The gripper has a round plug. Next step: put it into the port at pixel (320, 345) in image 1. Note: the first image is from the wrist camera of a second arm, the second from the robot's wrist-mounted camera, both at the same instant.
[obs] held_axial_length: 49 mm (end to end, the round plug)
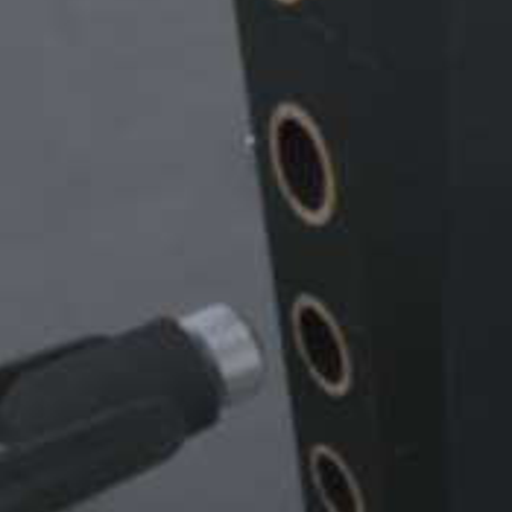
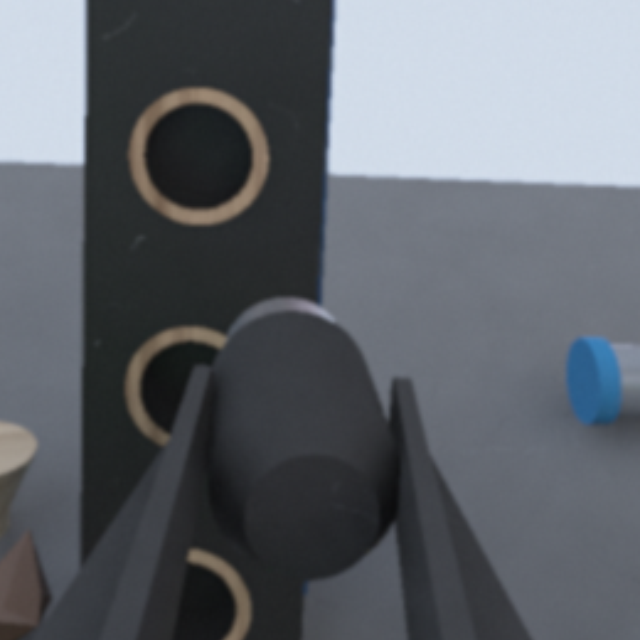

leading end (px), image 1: (246, 344)
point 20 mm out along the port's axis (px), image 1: (244, 377)
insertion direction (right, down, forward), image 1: [0.83, -0.39, 0.39]
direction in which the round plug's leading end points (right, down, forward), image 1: [0.77, -0.43, 0.47]
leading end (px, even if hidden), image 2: (283, 350)
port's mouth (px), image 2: (191, 390)
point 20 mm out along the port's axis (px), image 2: (177, 443)
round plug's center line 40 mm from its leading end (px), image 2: (305, 479)
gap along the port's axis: 25.7 mm
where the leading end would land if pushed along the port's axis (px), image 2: (288, 293)
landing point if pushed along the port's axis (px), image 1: (355, 300)

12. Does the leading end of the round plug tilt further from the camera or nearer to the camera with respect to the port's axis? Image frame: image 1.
further

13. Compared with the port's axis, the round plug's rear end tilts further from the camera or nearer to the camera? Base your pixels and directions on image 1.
nearer

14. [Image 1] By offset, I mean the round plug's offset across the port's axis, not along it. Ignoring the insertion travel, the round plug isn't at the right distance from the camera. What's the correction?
Move it farther from the camera.

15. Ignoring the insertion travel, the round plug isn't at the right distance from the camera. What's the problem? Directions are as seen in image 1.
It's too close to the camera.

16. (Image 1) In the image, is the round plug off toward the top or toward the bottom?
Top

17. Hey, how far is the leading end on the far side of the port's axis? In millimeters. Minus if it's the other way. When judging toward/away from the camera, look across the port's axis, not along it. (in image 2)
-21.8
